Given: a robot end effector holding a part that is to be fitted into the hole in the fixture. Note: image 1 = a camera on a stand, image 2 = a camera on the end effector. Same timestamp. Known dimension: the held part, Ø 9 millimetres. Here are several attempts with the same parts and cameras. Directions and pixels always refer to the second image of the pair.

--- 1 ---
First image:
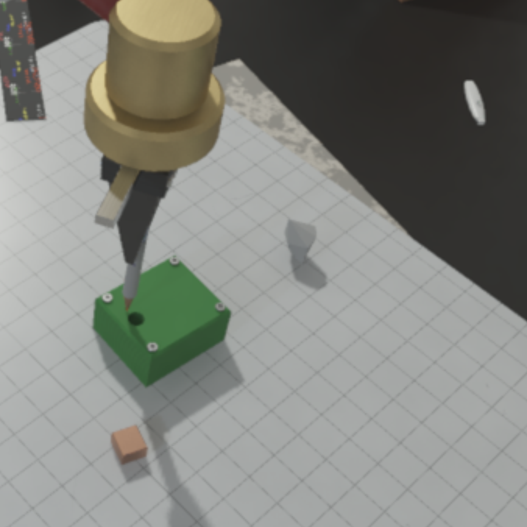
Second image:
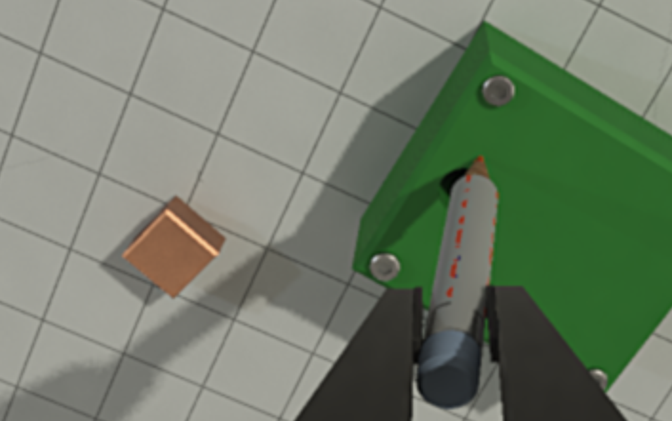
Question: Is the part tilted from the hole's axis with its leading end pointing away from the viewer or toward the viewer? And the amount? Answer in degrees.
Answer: 2° toward
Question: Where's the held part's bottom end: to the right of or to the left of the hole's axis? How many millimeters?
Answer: 4.1 mm right
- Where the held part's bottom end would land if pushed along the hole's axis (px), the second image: [480, 157]

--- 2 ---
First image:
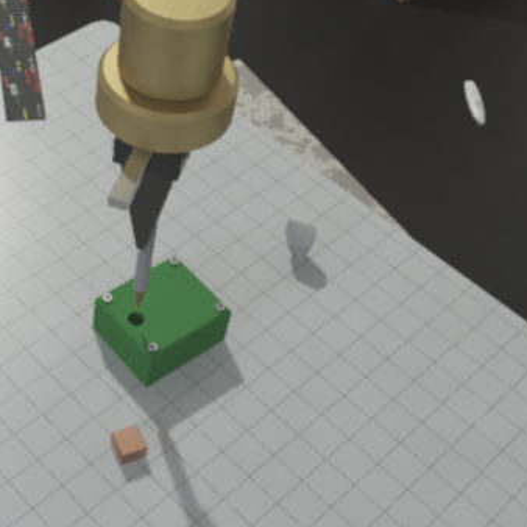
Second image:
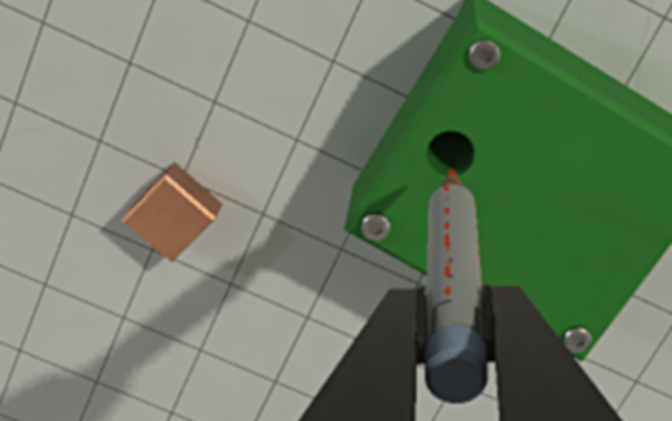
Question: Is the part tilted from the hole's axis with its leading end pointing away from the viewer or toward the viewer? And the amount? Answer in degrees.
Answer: 0°
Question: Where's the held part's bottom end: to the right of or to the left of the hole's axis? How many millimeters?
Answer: 0.0 mm
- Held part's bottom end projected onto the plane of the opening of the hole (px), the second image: [450, 153]

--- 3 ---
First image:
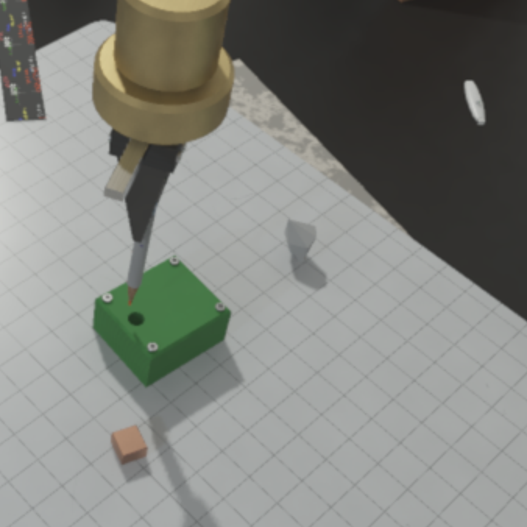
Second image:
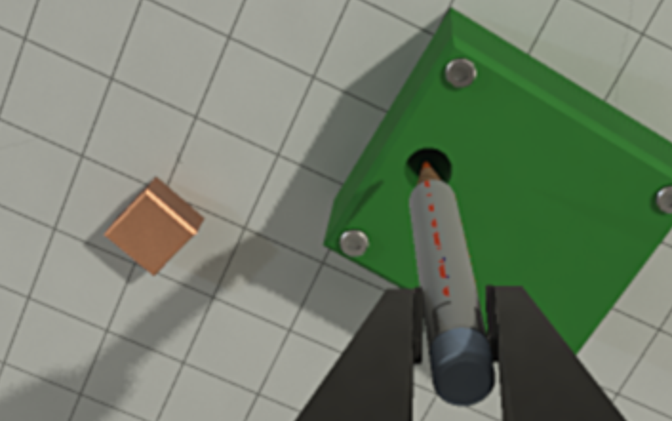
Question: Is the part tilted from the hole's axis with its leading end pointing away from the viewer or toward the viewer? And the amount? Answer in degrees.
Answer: 1° toward
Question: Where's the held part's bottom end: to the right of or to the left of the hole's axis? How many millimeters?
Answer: 0.6 mm left
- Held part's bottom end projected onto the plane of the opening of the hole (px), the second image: [426, 147]
